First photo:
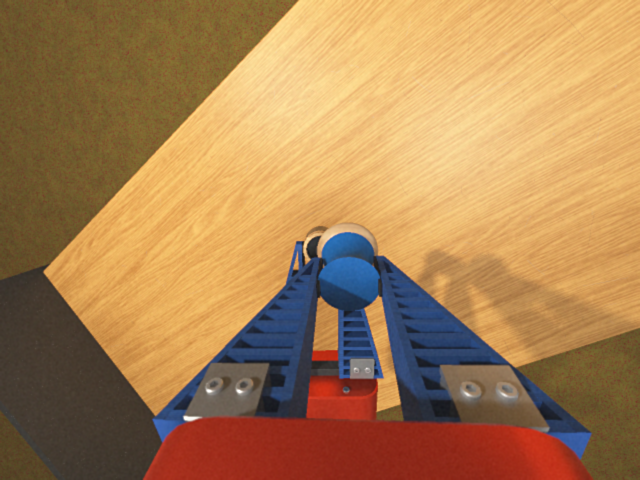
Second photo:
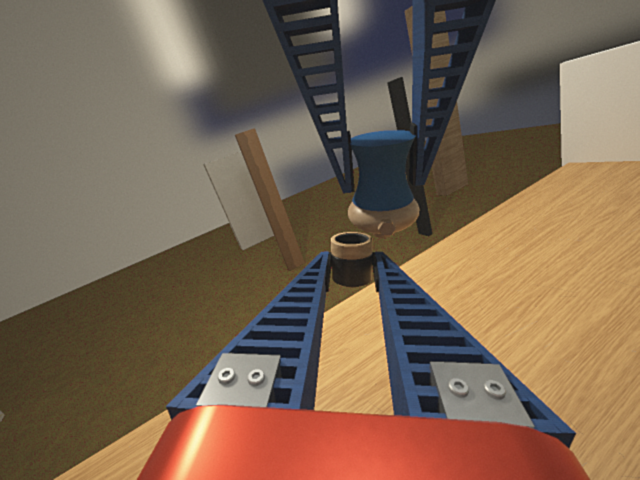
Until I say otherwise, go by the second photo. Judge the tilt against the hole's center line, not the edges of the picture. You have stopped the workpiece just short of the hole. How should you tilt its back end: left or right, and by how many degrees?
Right, 3°

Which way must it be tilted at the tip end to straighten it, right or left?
left

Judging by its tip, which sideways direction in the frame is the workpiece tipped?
Right

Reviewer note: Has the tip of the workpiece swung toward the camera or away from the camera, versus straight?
The tip has swung 11° away from the camera.

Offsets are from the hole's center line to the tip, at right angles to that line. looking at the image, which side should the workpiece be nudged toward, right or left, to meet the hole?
left

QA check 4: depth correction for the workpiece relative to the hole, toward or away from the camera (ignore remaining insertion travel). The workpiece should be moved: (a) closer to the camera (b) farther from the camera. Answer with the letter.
a
